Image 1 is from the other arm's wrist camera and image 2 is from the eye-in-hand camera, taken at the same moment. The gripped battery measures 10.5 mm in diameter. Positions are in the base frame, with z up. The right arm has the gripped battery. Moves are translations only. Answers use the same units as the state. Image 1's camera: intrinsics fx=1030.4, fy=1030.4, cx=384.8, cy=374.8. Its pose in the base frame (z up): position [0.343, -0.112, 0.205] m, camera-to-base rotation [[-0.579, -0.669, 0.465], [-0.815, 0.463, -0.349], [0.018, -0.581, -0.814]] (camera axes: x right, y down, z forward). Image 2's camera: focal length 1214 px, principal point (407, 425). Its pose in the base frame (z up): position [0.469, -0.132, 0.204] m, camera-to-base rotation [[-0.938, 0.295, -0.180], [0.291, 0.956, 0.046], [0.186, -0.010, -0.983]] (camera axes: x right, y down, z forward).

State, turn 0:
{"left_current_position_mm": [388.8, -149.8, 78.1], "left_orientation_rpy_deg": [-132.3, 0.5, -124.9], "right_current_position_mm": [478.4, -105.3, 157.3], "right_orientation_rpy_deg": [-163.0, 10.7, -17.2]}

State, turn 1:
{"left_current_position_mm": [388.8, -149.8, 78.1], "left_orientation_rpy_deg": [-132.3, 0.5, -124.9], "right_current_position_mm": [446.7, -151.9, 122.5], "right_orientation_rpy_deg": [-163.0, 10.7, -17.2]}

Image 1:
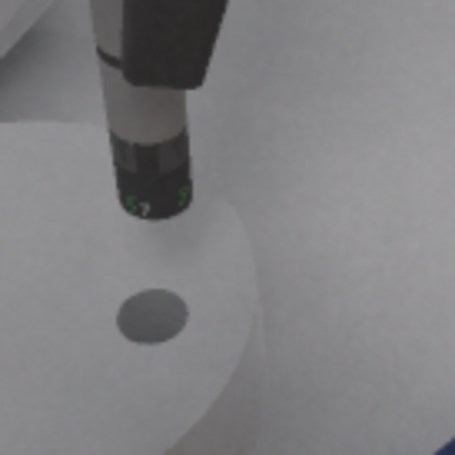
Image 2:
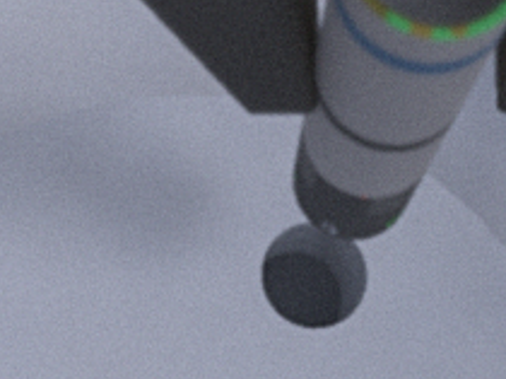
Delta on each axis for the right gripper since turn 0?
[-31.7, -46.6, -34.8]
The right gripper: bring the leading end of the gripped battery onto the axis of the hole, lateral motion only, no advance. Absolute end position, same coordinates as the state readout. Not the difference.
[448.5, -147.5, 122.5]
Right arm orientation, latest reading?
[-163.0, 10.7, -17.2]
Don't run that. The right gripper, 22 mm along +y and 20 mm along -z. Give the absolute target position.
[446.7, -129.9, 102.5]
